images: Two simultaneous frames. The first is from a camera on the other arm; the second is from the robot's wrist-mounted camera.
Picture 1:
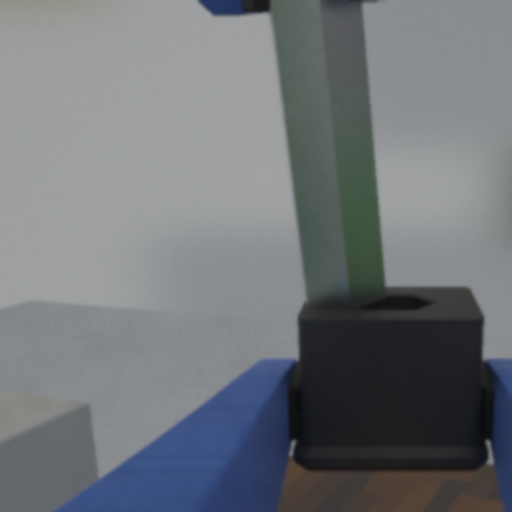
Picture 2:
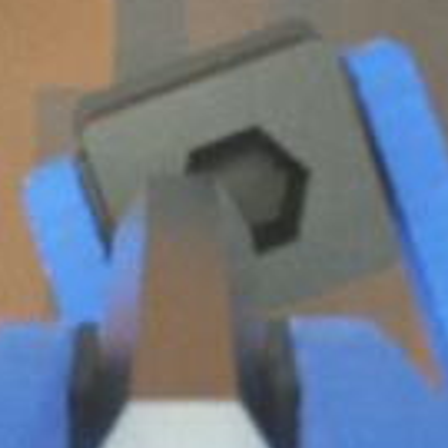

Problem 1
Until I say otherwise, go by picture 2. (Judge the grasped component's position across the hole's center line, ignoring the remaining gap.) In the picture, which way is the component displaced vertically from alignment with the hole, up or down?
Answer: Down
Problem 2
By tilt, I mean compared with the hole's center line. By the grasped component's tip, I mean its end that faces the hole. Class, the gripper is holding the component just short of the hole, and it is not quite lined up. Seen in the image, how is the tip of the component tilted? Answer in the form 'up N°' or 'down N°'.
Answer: up 6.5°
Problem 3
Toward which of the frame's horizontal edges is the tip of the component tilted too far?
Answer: Toward the top edge
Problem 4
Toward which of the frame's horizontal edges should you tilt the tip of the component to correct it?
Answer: Toward the bottom edge
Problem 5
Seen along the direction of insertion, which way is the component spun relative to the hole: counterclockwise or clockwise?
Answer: It's spun clockwise.
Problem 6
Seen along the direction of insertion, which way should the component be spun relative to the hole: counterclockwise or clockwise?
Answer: It should be spun counterclockwise.
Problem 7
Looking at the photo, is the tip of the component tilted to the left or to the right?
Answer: To the right.
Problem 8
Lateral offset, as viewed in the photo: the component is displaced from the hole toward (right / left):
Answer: Left
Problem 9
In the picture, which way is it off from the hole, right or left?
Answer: left
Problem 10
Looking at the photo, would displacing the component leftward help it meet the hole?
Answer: No
